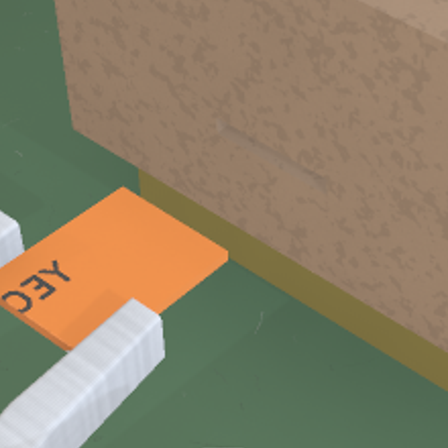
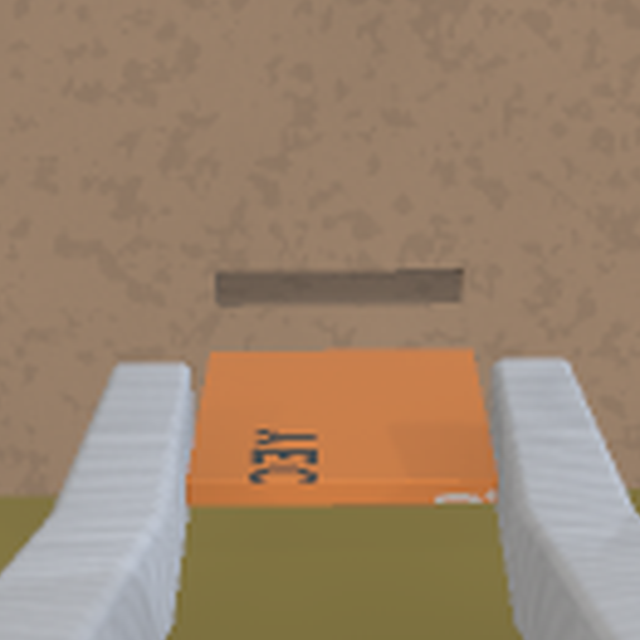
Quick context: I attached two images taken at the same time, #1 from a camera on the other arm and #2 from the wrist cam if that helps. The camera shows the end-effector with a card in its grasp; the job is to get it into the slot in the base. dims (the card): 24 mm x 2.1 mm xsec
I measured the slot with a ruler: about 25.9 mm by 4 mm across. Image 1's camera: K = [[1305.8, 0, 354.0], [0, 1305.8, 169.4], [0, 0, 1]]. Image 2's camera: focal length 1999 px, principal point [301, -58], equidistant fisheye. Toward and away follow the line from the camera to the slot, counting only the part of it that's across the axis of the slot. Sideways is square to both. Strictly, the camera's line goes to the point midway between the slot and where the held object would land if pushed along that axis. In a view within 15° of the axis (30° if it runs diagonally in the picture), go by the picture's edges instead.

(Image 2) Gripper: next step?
Tilt the card's back end 6 degrees away from the viewer, pivoting on its leading end. Move the card 3.5 mm away from the viewer. Then guide it straight in.
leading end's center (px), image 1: [174, 222]
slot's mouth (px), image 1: [270, 155]
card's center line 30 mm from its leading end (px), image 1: [42, 317]
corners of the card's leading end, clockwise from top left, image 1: [123, 185], [229, 250], [228, 259], [123, 194]
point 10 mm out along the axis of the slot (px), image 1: [235, 185]
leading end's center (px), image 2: [341, 360]
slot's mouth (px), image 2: [339, 288]
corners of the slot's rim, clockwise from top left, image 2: [215, 272], [462, 268], [462, 303], [216, 306]
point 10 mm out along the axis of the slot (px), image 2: [339, 326]
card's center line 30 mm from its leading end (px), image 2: [342, 484]
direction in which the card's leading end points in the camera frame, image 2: [0.02, -0.12, 0.99]
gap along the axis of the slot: 25.8 mm
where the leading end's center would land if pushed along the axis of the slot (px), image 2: [340, 257]
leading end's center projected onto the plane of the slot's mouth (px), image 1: [271, 141]
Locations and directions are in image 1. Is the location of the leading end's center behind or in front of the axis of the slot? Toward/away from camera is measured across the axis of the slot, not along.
in front
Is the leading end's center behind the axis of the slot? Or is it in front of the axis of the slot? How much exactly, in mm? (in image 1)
in front, 3.0 mm
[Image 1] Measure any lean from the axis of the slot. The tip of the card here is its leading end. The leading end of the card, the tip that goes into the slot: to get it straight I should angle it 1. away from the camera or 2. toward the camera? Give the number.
2
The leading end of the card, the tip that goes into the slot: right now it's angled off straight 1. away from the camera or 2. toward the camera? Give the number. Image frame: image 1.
1
